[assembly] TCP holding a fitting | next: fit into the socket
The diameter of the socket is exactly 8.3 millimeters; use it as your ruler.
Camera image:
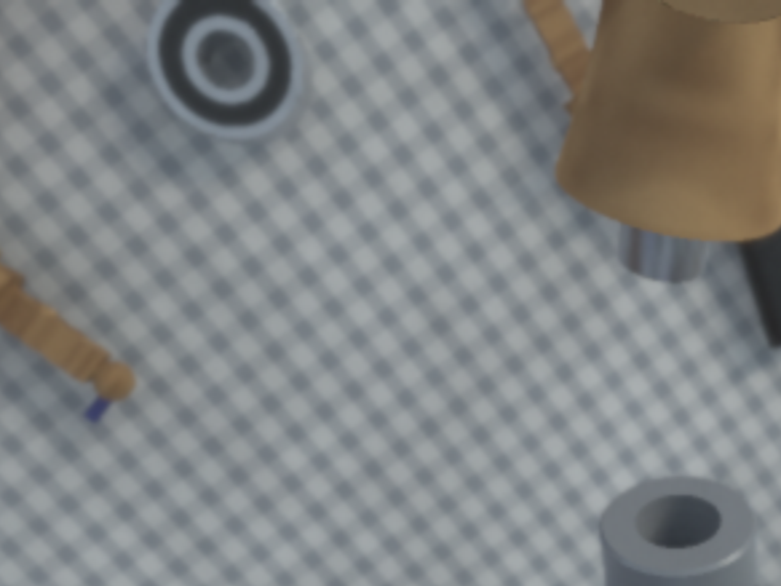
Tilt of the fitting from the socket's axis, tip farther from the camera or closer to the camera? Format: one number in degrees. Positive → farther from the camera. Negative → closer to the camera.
-4

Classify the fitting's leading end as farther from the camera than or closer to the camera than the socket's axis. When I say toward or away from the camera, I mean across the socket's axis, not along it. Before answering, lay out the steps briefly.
Tip at (659, 263), socket at (678, 520)
Gap along the axis ≈ 25.3 mm
Pushed straight in, it lands at (674, 507)
Its miss has a component of 13.3 px farther from the camera
Scale that way ≈ 6.47 px/mm
Offset = 13.3 / 6.47 = 2.1 mm
So: farther

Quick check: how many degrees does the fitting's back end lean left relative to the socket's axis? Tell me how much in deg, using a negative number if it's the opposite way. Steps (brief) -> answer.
Tip at (659, 263)
10 mm back along its center line: (679, 140)
If it were straight, that would be at (652, 141)
The difference has a component of 27.2 px right
At about 13.06 px/mm, that's 27.2 / 13.06 = 2.1 mm
Its back end leans asin(2.1 / 10) = 12° that way, so its tip points left
So: -12

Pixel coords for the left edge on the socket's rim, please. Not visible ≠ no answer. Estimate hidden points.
(634, 523)

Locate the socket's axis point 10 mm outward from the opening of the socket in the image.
(673, 433)

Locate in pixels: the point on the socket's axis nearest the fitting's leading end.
(664, 275)
